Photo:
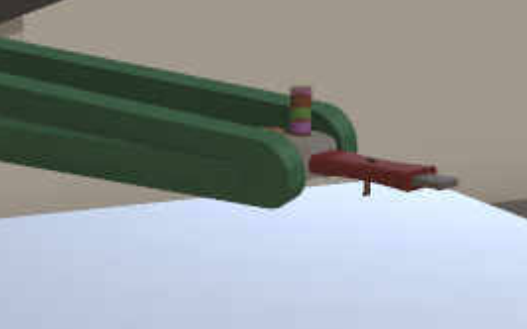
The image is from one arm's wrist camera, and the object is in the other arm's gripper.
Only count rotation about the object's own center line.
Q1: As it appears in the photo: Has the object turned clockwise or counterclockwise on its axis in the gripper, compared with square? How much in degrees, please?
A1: clockwise, 14°
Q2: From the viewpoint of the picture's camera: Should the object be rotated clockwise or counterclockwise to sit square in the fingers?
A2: counterclockwise
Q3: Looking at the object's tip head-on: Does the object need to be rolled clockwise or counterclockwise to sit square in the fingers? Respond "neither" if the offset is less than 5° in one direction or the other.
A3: counterclockwise
